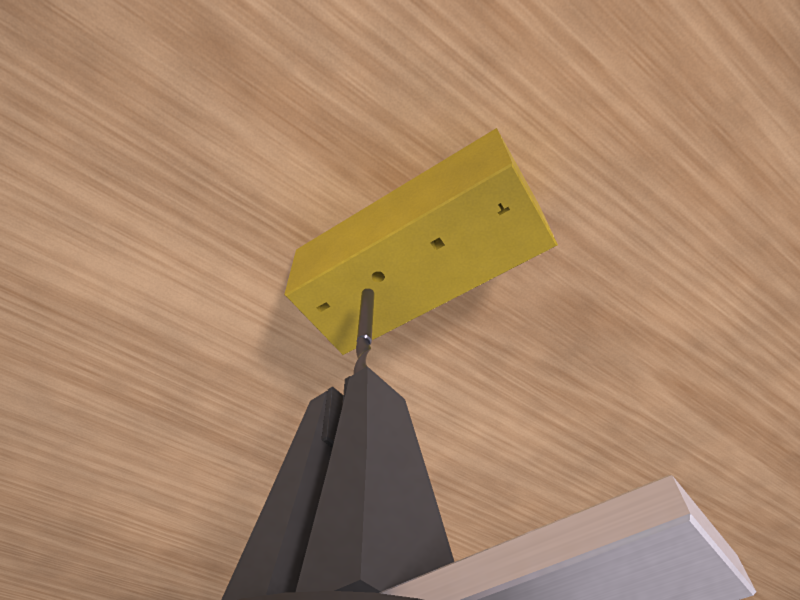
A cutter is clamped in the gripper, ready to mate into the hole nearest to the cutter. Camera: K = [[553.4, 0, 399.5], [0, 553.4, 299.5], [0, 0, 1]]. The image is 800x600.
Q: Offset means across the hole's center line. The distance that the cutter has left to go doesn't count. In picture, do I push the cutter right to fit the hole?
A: Yes
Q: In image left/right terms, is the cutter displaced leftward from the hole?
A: Yes
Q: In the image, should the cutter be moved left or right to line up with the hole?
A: Right
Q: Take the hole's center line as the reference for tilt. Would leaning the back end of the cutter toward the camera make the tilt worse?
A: Yes
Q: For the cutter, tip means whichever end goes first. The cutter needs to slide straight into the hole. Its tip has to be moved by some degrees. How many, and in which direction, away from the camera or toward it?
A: 5 degrees, toward the camera.
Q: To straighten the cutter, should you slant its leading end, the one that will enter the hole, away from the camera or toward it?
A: toward
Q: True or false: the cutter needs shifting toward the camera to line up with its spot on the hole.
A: True
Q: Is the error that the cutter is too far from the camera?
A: Yes
